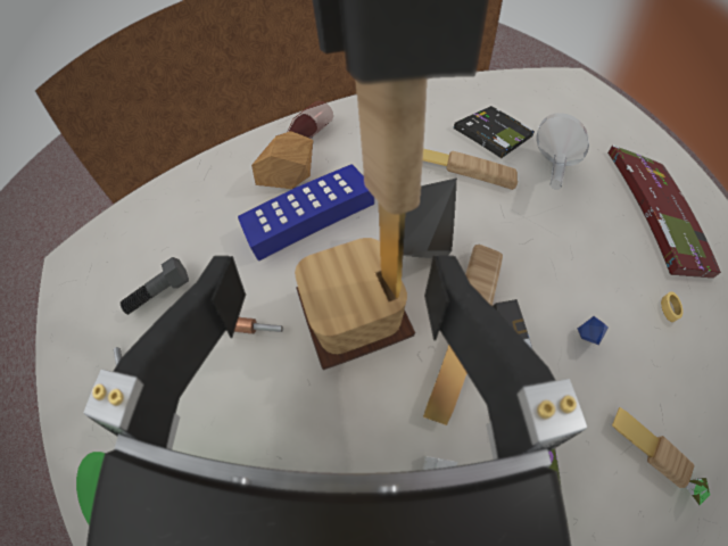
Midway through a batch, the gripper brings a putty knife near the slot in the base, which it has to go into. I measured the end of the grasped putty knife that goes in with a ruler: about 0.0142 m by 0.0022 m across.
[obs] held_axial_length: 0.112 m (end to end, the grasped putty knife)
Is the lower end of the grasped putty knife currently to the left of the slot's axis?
no
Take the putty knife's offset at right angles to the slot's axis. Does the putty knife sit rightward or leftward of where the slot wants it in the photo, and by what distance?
Rightward, 2 mm
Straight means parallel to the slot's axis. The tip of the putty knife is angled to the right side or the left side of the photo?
It is angled to the right side.
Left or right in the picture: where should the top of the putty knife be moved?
Right
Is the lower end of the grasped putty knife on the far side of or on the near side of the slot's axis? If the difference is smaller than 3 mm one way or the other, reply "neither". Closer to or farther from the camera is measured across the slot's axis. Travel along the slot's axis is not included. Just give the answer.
neither
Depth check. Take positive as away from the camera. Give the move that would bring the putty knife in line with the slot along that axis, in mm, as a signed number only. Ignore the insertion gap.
+2
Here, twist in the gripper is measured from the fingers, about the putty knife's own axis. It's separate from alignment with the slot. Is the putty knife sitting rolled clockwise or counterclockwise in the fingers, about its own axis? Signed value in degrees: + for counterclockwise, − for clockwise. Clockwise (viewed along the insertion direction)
8
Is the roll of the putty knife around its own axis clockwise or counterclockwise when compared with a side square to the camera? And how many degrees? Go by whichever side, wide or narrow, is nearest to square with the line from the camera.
counterclockwise, 29 degrees
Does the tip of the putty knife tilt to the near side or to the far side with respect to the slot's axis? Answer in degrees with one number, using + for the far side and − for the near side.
-6
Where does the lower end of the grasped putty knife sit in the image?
(390, 286)
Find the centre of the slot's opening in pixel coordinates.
(386, 285)
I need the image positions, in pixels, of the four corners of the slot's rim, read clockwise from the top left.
(375, 272), (383, 269), (397, 298), (388, 301)
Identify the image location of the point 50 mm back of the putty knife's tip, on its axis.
(390, 200)
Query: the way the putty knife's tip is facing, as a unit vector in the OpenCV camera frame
[0.07, 0.58, 0.81]
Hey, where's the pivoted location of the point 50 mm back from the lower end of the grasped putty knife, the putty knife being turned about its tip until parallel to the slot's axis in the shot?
(399, 212)
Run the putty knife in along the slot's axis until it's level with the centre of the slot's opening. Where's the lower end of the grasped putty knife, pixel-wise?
(390, 289)
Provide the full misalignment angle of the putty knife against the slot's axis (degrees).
7 degrees
